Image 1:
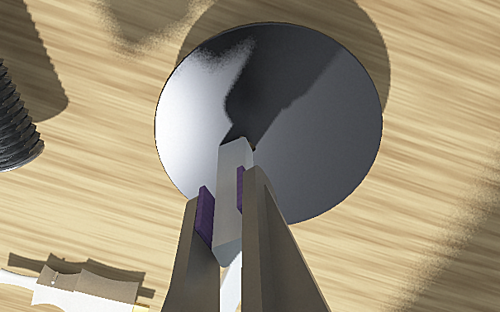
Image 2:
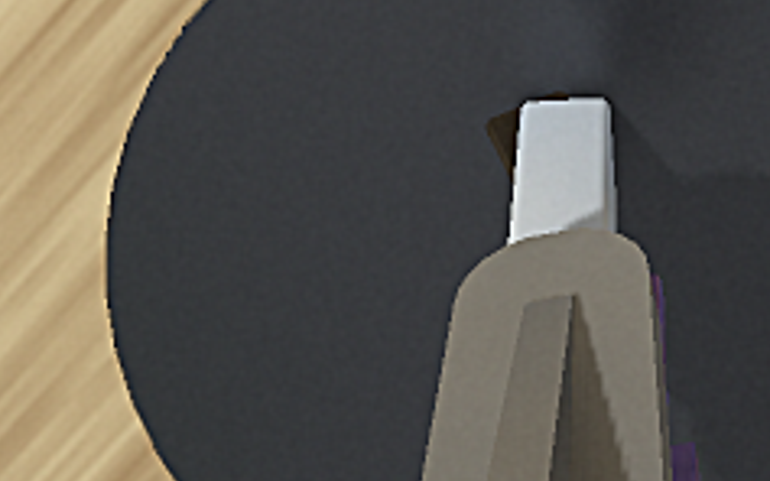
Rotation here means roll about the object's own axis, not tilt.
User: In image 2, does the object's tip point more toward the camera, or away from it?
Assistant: away
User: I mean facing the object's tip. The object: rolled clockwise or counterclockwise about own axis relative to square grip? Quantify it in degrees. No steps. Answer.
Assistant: 7.6 deg counterclockwise
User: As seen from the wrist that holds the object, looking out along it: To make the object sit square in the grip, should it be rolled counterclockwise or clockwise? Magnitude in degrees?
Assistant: 7.6 deg counterclockwise
